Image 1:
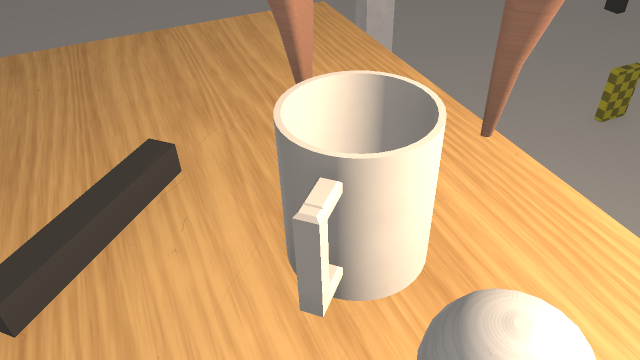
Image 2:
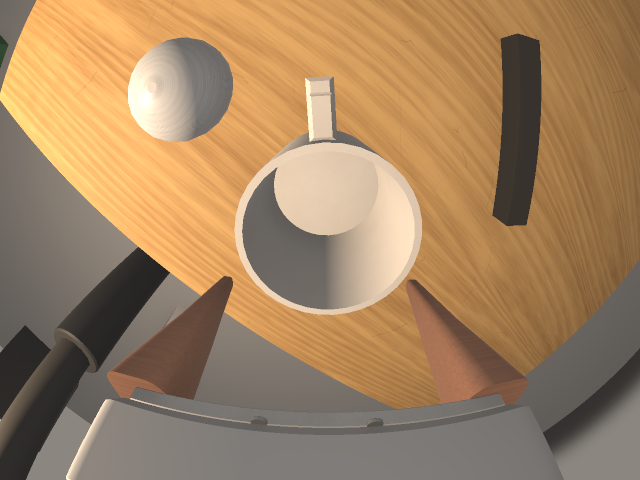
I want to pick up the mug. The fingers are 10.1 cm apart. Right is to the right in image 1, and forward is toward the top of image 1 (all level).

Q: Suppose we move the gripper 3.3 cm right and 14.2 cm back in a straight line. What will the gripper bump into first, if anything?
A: The mug
